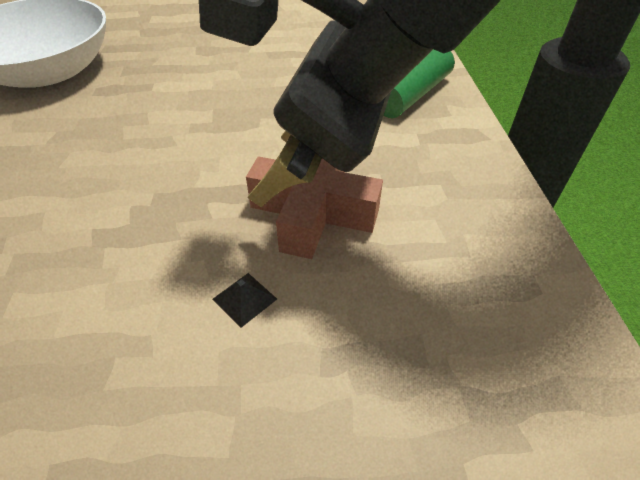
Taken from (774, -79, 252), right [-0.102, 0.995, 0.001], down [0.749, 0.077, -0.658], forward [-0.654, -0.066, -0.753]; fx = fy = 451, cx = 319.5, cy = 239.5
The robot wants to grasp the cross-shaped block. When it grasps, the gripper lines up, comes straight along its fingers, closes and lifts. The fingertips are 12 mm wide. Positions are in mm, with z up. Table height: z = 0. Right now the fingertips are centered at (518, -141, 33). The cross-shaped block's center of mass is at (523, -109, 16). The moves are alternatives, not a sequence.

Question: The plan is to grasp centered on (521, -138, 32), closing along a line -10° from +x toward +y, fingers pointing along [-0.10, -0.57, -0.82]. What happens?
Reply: It's held firmly, and lifts cleanly.

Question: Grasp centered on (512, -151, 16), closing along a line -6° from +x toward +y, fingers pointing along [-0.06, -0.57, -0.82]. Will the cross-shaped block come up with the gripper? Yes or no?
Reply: Yes

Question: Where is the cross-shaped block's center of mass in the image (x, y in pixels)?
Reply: (314, 194)

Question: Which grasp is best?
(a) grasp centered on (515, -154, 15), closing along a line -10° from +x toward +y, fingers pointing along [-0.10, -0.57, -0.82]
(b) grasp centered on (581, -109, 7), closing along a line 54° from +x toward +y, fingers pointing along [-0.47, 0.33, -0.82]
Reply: (a)

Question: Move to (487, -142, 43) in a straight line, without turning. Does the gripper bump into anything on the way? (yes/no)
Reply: no

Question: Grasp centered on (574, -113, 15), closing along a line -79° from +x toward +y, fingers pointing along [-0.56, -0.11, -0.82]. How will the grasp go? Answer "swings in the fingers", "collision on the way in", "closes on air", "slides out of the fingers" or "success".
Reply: slides out of the fingers

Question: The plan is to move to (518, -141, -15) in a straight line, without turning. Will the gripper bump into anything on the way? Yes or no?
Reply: Yes

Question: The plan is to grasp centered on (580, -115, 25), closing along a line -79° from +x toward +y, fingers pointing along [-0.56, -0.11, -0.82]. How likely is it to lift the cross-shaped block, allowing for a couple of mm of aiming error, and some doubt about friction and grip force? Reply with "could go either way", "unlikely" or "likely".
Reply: unlikely

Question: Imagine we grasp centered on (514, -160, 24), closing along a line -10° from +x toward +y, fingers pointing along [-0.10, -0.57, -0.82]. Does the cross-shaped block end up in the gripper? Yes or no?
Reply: Yes

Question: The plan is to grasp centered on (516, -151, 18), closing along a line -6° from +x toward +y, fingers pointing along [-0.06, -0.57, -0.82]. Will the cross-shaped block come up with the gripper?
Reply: Yes.

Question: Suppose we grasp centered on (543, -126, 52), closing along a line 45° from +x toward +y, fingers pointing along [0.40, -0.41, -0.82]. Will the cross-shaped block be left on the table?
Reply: Yes.

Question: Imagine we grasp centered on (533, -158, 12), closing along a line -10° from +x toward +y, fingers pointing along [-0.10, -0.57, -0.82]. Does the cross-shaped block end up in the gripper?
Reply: Yes.
